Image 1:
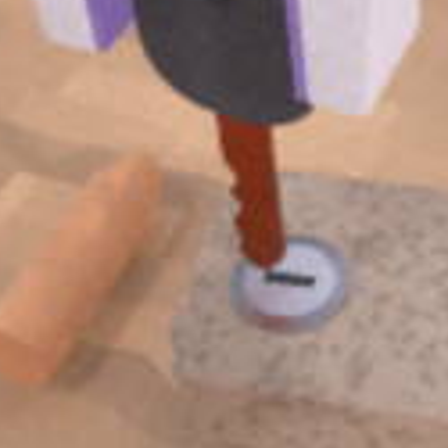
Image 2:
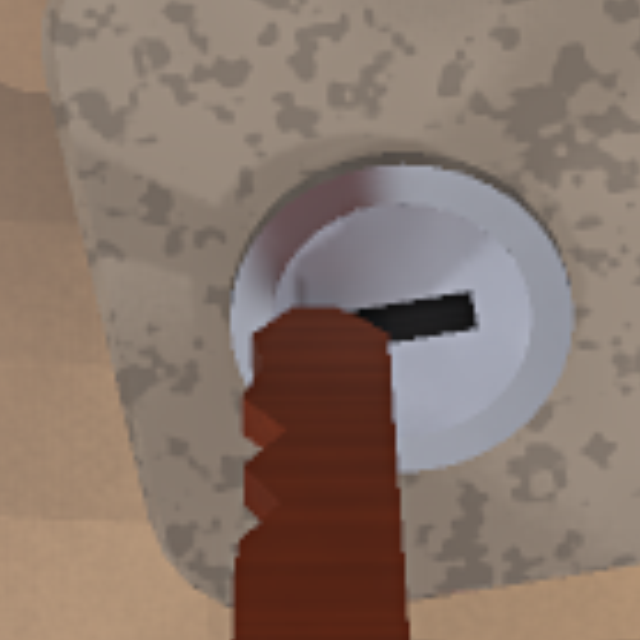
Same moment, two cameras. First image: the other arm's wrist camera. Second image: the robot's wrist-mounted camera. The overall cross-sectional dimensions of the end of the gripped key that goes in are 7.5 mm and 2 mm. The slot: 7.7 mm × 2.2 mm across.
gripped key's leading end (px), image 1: [262, 264]
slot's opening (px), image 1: [290, 279]
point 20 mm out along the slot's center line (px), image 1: [277, 184]
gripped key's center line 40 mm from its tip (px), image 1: [234, 59]
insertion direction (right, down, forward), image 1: [0.05, 0.75, 0.65]
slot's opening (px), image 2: [401, 321]
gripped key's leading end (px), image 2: [314, 323]
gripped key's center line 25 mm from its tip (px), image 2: [317, 607]
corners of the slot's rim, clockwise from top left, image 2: [325, 314], [471, 290], [478, 328], [332, 352]
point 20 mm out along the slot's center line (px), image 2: [415, 537]
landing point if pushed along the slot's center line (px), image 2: [314, 313]
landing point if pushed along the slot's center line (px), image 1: [263, 269]
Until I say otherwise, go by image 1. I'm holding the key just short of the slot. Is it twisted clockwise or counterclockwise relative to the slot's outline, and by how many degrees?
Clockwise, 10 degrees.
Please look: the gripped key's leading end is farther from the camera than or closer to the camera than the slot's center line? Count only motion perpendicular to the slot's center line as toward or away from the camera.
farther
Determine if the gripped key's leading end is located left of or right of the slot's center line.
left
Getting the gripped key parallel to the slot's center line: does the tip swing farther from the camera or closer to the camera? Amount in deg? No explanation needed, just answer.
0°
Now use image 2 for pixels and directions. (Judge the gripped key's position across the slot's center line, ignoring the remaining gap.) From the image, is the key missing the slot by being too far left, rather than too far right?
Yes
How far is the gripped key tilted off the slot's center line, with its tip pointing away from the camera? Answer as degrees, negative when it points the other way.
0
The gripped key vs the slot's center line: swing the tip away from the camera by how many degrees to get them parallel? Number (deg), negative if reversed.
0
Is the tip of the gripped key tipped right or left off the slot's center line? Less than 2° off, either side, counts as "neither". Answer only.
neither
